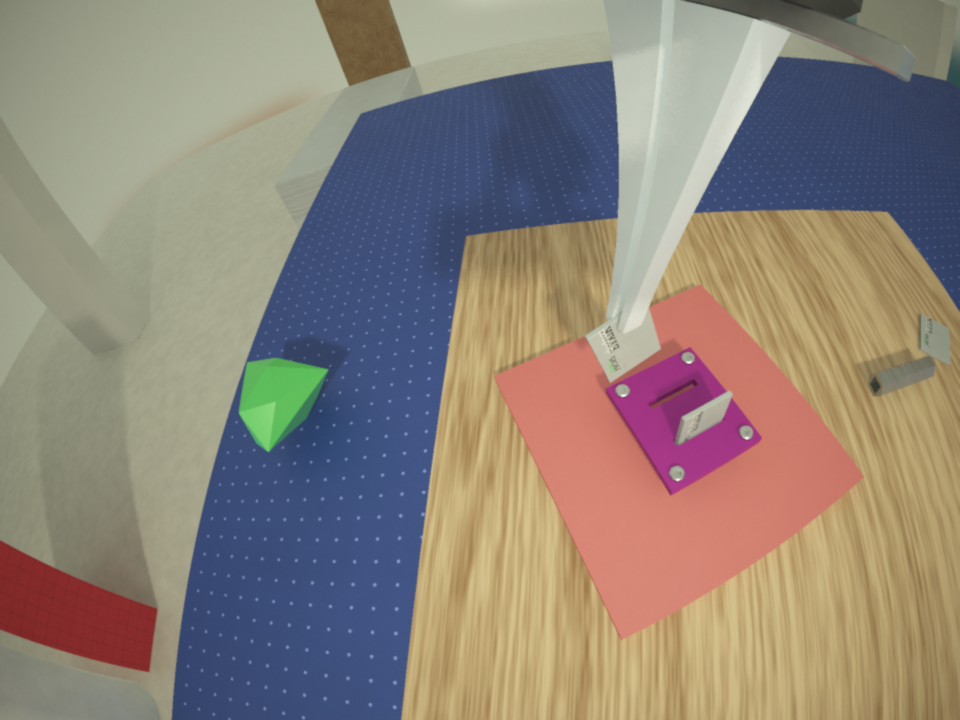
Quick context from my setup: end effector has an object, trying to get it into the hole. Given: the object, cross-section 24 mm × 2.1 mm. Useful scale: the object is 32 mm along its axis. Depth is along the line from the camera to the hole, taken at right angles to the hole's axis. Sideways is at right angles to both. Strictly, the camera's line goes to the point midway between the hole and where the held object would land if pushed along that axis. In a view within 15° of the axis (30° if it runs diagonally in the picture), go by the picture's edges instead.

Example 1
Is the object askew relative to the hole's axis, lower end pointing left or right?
Right
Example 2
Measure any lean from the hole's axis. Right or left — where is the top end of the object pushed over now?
It is pushed over to the left.
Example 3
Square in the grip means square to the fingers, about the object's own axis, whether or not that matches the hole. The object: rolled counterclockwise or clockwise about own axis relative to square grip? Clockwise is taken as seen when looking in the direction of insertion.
Clockwise
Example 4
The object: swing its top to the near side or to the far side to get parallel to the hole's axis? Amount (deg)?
Far side, 10 degrees
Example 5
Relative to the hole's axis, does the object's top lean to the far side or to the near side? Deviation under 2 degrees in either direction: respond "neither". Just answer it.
Near side
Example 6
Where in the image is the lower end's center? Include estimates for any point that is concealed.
(634, 364)
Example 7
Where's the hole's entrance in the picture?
(673, 393)
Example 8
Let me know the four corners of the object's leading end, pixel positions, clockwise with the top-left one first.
(607, 379), (657, 345), (660, 349), (610, 383)
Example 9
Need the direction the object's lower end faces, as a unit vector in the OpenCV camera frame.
[0.47, 0.49, 0.74]
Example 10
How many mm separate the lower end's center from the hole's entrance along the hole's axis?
25.6 mm
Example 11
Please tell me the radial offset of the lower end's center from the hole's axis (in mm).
19.0 mm
